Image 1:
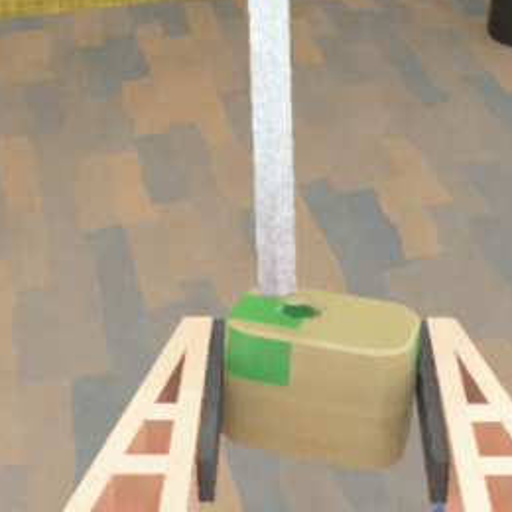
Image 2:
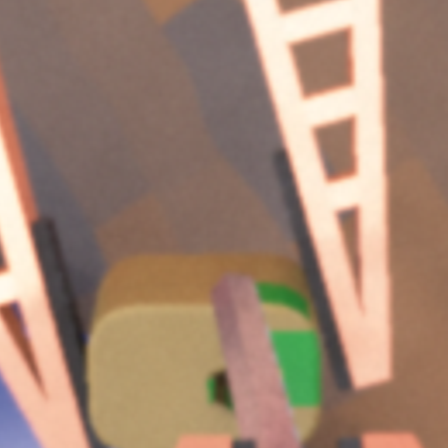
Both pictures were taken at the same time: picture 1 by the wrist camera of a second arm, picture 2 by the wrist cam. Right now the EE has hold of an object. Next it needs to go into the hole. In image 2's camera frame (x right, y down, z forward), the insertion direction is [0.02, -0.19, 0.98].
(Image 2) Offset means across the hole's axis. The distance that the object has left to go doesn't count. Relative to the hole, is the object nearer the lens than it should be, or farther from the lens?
Nearer
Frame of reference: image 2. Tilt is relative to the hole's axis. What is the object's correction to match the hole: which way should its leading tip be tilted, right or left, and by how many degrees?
Right, 5 degrees
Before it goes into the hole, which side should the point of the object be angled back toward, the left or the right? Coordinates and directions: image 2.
It should be angled back toward the right.
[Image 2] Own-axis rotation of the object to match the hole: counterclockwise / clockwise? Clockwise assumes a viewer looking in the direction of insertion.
clockwise
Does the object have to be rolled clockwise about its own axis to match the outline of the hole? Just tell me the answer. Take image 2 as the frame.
yes
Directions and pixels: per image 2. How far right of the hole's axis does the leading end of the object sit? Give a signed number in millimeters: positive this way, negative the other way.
-0.3
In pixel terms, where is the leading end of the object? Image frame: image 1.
(276, 291)
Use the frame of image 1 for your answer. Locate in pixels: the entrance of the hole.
(300, 308)
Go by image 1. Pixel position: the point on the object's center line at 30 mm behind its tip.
(269, 49)
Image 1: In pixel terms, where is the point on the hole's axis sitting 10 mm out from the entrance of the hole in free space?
(305, 237)
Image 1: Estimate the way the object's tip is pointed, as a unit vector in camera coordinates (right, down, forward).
[0.03, 0.99, 0.14]
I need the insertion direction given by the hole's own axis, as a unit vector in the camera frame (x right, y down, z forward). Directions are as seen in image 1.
[-0.07, 0.99, 0.16]
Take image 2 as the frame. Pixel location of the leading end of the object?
(234, 294)
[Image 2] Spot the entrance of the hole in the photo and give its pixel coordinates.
(236, 390)
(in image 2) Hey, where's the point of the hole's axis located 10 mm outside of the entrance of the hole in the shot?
(236, 431)
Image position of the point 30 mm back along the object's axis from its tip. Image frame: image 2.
(265, 420)
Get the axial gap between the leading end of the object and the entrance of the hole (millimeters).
7.6 mm
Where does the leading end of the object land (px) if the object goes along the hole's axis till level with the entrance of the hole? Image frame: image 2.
(235, 267)
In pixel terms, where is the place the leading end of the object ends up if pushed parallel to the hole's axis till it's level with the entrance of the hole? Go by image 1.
(272, 350)
